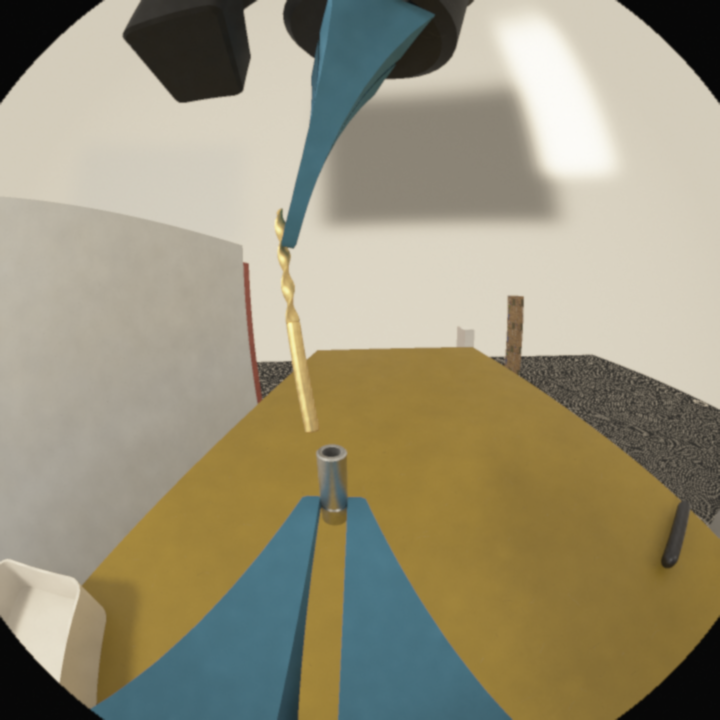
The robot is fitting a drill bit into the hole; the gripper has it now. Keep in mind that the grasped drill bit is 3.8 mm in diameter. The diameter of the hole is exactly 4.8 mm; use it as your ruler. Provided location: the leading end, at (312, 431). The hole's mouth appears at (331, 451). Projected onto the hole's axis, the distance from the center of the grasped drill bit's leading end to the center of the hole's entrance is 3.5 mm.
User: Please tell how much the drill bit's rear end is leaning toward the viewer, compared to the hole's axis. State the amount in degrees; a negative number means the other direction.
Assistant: -17.8
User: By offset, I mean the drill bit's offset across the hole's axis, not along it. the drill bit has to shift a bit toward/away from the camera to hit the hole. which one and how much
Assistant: toward, 5 mm
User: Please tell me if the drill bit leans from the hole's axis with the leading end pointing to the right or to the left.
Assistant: Right
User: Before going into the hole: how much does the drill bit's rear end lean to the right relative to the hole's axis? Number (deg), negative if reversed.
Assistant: -8.4
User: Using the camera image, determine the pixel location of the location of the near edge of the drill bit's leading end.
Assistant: (312, 432)
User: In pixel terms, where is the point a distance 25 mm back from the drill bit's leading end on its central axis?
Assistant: (294, 335)
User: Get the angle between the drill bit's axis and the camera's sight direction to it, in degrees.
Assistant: 79.8
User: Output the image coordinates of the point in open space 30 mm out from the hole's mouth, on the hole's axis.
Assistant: (327, 328)
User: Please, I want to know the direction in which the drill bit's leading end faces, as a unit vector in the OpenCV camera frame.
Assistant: [0.18, 0.98, -0.05]
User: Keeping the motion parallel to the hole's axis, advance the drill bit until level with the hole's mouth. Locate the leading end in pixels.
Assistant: (313, 443)
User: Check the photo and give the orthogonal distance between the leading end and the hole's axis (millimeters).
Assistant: 6
